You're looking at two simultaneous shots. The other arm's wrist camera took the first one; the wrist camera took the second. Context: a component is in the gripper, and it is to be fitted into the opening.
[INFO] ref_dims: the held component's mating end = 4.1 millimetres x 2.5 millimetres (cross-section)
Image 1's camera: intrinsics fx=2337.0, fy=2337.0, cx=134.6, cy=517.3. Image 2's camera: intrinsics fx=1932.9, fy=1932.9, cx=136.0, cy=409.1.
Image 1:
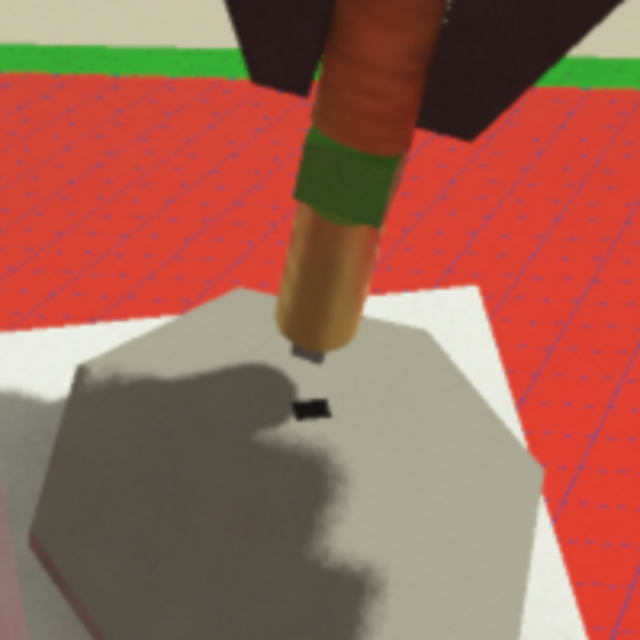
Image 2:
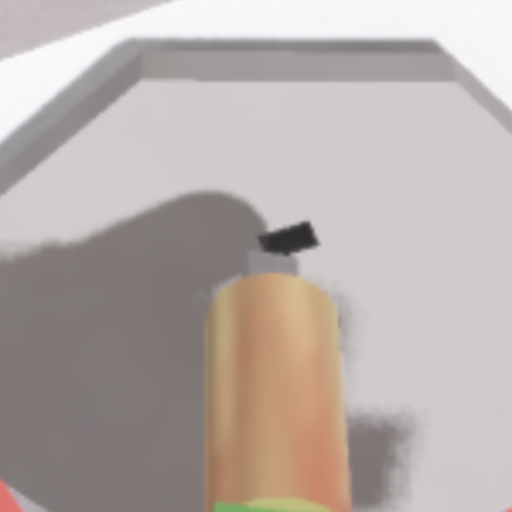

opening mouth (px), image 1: [311, 409]
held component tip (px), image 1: [308, 353]
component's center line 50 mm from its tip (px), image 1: [374, 71]
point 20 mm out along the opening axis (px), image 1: [335, 314]
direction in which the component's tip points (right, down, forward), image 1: [-0.08, 0.53, 0.84]
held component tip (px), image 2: [269, 264]
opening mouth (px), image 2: [288, 240]
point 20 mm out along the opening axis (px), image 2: [298, 407]
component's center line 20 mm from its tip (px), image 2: [275, 439]
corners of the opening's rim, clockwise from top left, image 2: [256, 236], [308, 220], [320, 245], [269, 261]
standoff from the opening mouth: 6.9 mm
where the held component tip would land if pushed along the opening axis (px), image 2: [267, 210]
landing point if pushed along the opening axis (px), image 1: [301, 385]
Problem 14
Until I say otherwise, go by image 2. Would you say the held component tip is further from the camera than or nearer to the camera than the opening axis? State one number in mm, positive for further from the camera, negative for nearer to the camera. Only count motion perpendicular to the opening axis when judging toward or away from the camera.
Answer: -3.4
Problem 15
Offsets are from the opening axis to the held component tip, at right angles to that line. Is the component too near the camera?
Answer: Yes
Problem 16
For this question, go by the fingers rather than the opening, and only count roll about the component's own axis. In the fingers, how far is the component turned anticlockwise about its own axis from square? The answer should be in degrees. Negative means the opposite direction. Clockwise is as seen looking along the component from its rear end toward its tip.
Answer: -6.1
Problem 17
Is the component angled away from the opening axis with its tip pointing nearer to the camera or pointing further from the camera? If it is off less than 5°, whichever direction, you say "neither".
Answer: neither
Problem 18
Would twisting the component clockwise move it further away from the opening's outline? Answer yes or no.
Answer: Yes
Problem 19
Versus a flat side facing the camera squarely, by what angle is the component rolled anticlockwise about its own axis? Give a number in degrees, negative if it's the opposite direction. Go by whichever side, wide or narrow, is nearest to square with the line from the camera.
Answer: -13.3
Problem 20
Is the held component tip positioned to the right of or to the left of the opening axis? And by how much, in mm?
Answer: left, 1.7 mm
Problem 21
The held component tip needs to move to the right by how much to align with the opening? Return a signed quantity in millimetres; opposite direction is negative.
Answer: 1.7
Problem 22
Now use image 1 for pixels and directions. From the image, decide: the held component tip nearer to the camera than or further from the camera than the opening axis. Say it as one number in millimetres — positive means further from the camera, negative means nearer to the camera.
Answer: 3.2
